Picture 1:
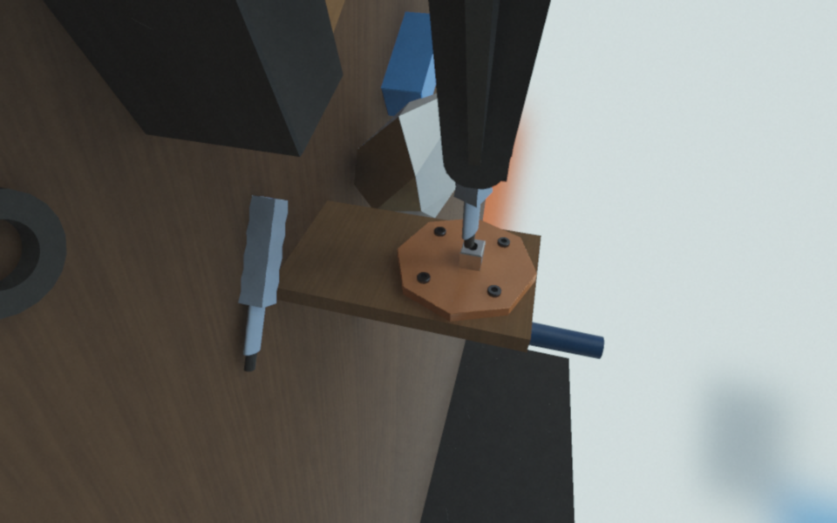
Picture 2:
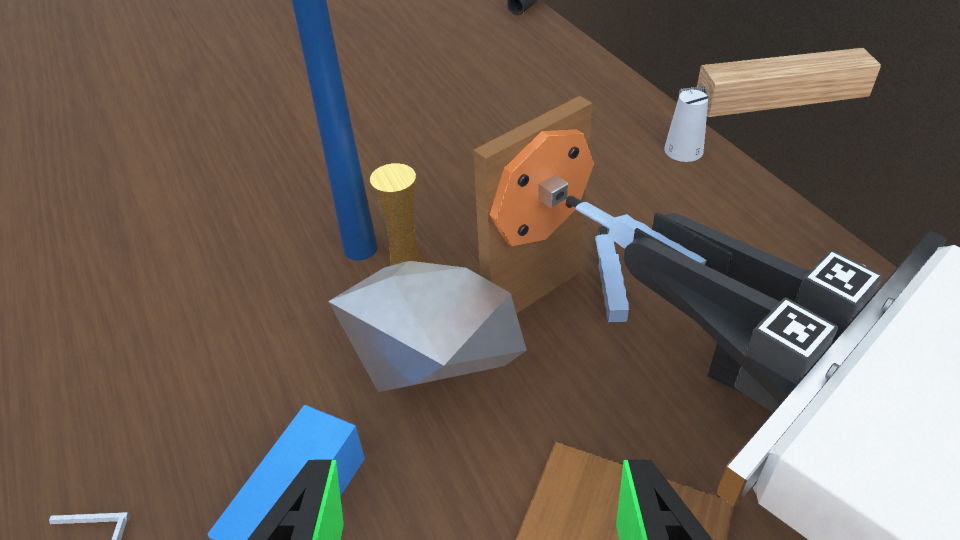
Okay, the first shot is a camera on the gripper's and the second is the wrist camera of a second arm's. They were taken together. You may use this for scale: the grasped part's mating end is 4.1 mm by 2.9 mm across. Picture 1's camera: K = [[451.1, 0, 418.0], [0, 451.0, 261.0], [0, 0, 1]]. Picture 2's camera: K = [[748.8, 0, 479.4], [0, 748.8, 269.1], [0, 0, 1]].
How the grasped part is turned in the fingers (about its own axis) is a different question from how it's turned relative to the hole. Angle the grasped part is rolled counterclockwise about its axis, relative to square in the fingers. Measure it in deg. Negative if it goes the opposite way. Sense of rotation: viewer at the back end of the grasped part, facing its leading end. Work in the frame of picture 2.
-24
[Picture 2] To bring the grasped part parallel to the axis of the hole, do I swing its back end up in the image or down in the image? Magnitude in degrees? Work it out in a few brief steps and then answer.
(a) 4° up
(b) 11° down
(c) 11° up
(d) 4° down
Leading end at [569, 198]
20 mm back along its center line: [611, 223]
If it were straight, that would be at [608, 225]
The difference has a component of 4.0 px up in the image
At about 2.83 px/mm, that's 4.0 / 2.83 = 1.4 mm
Its back end leans asin(1.4 / 20) = 4° that way, so its leading end points down in the image
So: d
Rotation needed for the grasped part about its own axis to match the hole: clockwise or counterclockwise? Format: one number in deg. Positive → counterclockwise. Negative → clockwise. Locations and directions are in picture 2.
24
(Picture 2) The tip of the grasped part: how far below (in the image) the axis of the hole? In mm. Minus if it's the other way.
-1.0
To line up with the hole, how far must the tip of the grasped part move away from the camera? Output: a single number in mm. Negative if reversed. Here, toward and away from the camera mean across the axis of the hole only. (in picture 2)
-2.4
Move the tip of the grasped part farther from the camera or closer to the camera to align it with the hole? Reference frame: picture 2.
Closer
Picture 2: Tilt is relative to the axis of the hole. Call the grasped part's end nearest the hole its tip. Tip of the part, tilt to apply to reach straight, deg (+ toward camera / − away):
-4°
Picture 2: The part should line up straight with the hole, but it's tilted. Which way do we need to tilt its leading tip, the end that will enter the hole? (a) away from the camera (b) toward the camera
a
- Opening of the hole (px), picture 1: [473, 246]
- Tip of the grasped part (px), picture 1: [469, 244]
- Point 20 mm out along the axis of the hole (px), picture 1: [478, 198]
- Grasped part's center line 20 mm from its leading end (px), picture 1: [472, 199]
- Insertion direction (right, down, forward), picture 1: [0.00, 0.72, 0.70]
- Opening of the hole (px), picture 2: [559, 195]
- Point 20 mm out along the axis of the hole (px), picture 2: [598, 222]
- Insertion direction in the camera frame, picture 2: [-0.63, -0.53, 0.57]
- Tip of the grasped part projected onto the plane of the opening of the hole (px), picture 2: [564, 195]
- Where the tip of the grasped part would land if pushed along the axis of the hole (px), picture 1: [468, 250]
